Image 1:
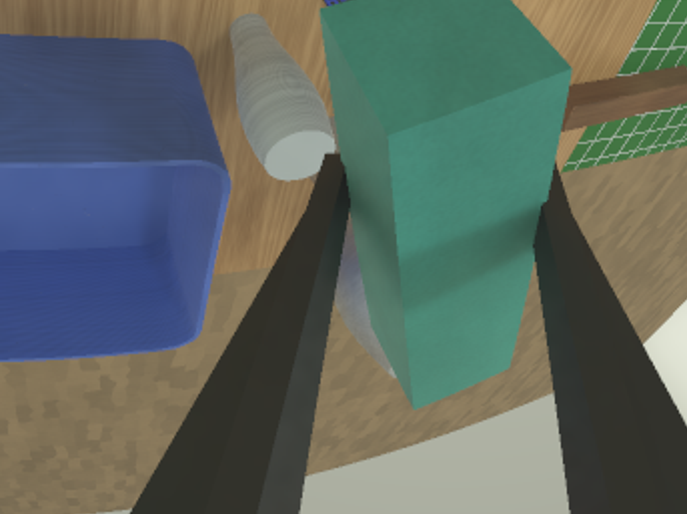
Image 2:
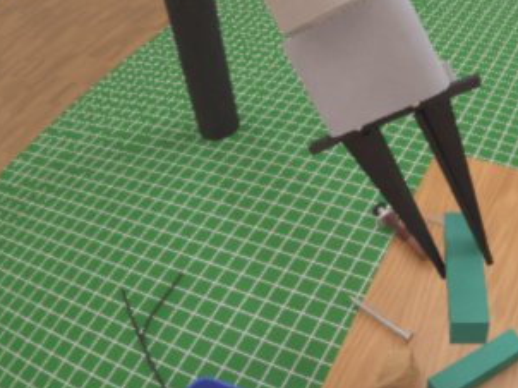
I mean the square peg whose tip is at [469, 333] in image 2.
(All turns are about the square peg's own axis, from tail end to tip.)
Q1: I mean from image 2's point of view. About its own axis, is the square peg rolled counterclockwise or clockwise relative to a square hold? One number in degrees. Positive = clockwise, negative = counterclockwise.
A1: 26.5

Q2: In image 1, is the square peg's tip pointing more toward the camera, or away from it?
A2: Away

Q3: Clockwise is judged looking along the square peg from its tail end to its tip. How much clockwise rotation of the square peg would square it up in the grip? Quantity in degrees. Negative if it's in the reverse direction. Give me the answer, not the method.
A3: 26.5
